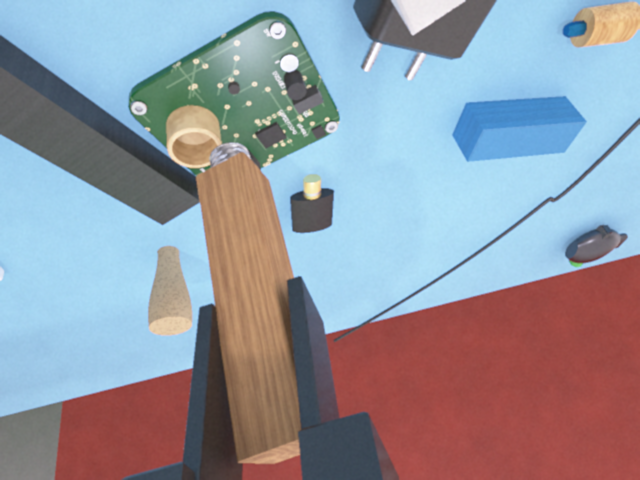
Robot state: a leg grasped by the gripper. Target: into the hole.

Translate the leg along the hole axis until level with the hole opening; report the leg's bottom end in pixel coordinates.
(228, 152)
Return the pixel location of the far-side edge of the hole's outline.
(197, 165)
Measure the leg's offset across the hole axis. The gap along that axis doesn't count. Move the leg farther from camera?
No
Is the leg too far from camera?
Yes
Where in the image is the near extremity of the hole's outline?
(192, 132)
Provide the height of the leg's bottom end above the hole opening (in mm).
2
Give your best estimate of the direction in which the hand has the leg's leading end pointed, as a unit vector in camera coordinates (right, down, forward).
[-0.25, -0.81, 0.54]
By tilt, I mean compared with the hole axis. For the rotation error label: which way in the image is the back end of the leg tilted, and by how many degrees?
Right, 2°
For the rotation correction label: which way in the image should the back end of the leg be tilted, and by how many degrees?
Left, 2°
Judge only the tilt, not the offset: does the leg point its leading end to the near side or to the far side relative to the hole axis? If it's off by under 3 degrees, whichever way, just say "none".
none
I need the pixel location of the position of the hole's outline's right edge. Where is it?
(217, 147)
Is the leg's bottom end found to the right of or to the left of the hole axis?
Right
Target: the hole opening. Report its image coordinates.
(195, 149)
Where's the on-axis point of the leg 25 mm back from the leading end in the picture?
(239, 205)
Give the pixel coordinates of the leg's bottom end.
(229, 156)
